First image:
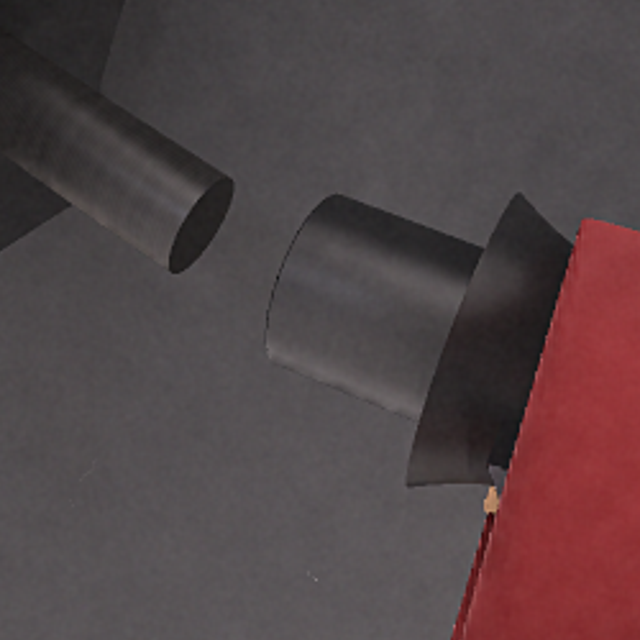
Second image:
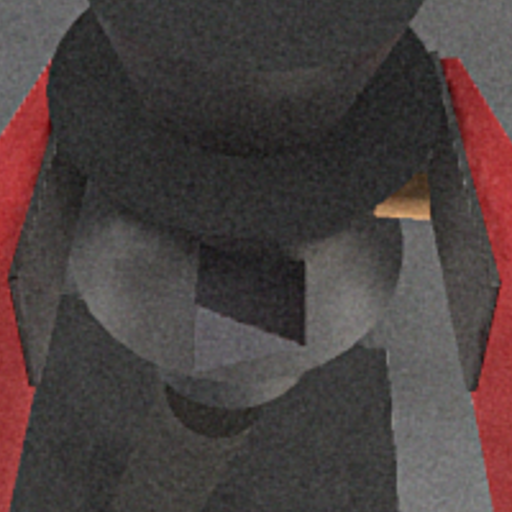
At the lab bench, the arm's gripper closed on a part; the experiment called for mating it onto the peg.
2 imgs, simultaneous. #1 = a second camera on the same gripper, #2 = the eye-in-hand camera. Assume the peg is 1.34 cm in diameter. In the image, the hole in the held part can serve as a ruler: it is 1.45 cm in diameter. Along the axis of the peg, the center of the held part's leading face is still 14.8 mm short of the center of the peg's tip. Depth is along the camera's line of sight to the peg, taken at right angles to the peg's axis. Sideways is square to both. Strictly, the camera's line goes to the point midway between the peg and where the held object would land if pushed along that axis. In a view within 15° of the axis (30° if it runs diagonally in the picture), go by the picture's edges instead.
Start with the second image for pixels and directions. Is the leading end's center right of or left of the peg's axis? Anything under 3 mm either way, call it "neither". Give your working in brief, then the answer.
Leading end at [231, 327], peg at [214, 388]
Gap along the axis ≈ 14.8 mm
Pushed straight on, it lands at [203, 384]
Its miss has a component of 12.1 px left
Scale that way ≈ 7.62 px/mm
Offset = 12.1 / 7.62 = 1.6 mm
Answer: neither
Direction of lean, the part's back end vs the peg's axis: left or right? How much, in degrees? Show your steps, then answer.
Leading end at [231, 327]
30 mm back along its center line: [240, 166]
If it were straight, that would be at [305, 175]
The difference has a component of 61.7 px left
At about 10.0 px/mm, that's 61.7 / 10.0 = 6.2 mm
Its back end leans asin(6.2 / 30) = 12° that way, so its leading end points right
Answer: left, 12 degrees
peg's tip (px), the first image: [202, 225]
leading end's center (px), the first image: [307, 278]
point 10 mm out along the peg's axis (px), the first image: [268, 268]
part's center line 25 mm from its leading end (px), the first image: [506, 356]
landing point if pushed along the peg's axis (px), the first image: [207, 214]
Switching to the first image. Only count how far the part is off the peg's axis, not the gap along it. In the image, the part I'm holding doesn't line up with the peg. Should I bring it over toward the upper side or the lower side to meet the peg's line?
lower
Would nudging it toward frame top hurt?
Yes
